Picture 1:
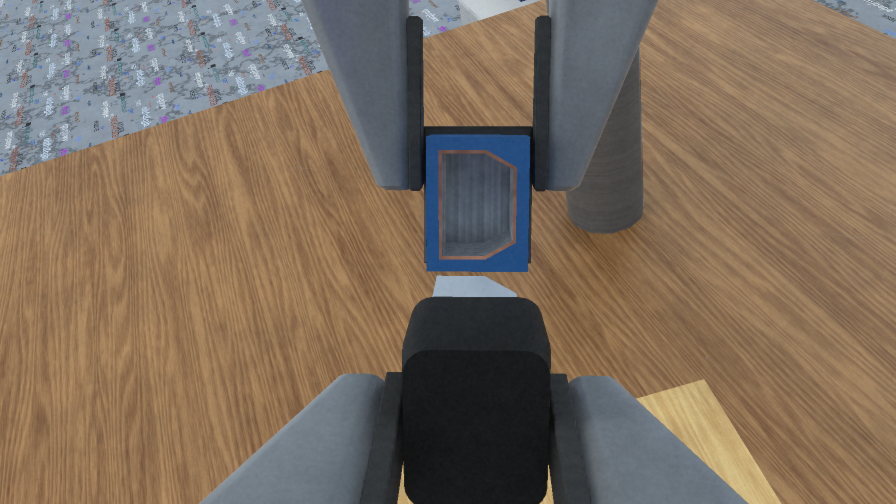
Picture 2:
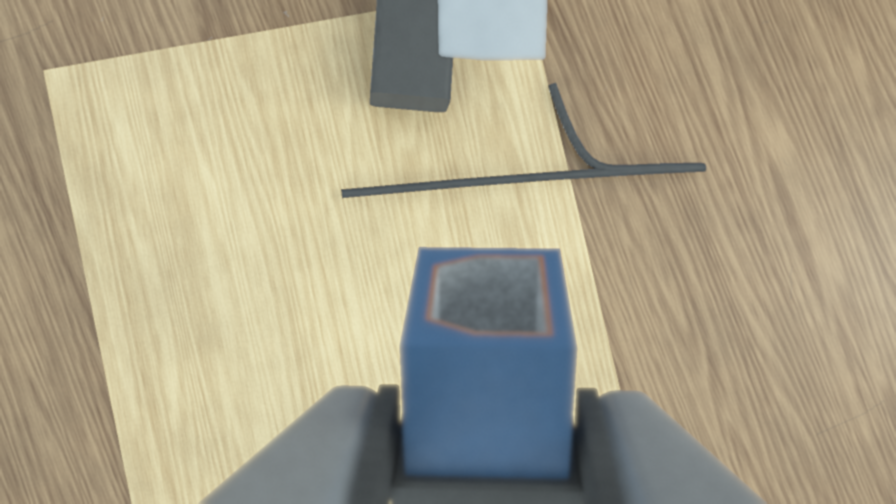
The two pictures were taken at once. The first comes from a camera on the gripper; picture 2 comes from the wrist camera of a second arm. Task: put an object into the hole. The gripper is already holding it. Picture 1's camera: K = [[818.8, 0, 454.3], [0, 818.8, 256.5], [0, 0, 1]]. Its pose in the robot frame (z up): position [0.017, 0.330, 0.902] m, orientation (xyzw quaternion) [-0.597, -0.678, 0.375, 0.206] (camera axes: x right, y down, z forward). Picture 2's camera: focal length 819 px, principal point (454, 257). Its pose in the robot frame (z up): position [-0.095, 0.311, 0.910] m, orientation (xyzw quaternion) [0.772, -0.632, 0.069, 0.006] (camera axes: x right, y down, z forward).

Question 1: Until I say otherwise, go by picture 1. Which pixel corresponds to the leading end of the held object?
(476, 332)
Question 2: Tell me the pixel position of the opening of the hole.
(477, 205)
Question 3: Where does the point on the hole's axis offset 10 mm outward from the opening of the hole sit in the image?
(477, 212)
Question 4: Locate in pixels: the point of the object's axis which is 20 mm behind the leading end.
(476, 383)
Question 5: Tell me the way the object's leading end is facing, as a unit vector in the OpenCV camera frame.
[0.03, -0.21, 0.98]
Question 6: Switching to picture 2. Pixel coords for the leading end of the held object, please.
(491, 47)
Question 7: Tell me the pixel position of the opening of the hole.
(488, 291)
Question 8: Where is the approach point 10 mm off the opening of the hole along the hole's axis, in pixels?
(489, 207)
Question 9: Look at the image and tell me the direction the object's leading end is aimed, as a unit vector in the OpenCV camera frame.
[0.01, 0.92, 0.40]
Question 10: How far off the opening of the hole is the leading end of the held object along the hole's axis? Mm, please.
23 mm
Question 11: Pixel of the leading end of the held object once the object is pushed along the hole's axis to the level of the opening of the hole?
(489, 233)
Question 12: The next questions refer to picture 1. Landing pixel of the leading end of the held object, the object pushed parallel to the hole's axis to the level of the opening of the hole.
(477, 296)
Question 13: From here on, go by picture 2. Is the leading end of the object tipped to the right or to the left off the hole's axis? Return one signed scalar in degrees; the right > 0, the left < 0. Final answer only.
0
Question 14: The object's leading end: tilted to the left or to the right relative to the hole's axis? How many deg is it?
0°
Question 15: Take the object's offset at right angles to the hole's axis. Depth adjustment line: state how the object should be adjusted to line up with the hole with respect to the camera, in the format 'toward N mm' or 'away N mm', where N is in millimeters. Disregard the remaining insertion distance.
toward 16 mm
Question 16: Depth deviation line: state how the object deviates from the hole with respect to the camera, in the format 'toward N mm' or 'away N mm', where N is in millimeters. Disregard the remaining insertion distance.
away 16 mm
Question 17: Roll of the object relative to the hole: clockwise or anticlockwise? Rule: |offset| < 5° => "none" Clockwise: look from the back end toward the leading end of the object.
none
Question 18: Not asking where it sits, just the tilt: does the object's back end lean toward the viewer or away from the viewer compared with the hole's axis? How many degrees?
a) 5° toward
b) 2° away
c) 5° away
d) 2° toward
b
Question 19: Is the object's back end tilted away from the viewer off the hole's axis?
Yes
